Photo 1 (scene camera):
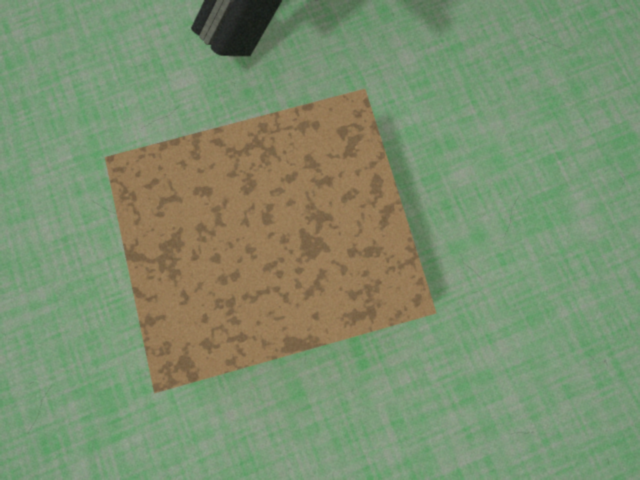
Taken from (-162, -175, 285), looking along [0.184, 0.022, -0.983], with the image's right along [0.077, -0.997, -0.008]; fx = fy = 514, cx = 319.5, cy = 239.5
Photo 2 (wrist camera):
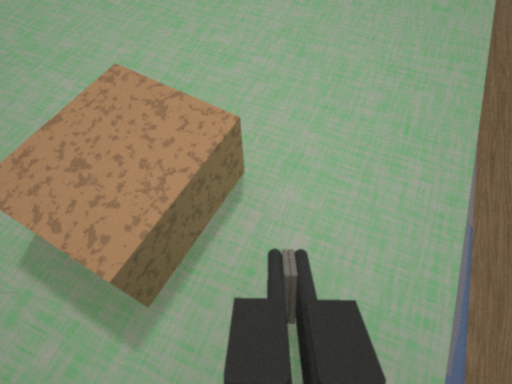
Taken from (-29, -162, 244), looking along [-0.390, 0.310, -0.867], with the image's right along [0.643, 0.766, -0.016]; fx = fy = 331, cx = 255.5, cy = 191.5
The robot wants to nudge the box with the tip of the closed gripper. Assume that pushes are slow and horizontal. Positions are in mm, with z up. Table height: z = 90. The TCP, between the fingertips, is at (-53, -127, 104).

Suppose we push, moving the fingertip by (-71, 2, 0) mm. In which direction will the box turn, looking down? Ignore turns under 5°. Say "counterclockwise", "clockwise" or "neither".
counterclockwise

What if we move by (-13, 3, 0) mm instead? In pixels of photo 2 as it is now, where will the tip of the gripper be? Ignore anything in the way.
(272, 246)

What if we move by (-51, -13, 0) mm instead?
(192, 208)
